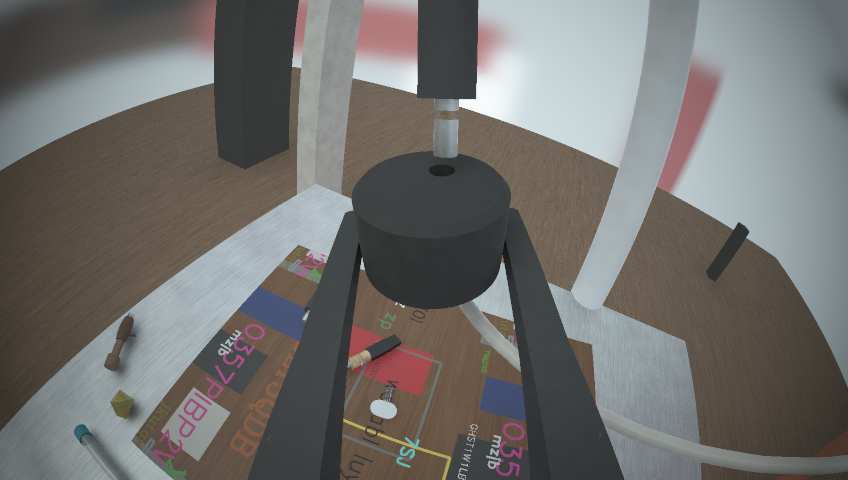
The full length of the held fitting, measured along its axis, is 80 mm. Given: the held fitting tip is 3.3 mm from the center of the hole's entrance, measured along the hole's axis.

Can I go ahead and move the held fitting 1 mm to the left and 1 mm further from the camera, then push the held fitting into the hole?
No. That move goes the wrong way. Tilt the held fitting's rear end 14° nearer to the camera, pivoting on its tip. Shift the held fitting 1 mm to the left and 1 mm nearer to the camera. Then slide it straight in.
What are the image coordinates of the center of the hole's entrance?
(441, 170)
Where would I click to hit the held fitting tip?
(445, 155)
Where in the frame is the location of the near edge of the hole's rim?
(441, 176)
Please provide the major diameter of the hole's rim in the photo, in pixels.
26
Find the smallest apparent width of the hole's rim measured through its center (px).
12
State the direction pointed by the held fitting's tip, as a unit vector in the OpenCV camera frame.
[-0.01, 0.91, 0.42]
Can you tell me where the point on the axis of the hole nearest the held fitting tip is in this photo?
(441, 157)
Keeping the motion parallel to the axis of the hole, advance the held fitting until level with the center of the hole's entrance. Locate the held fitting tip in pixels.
(445, 168)
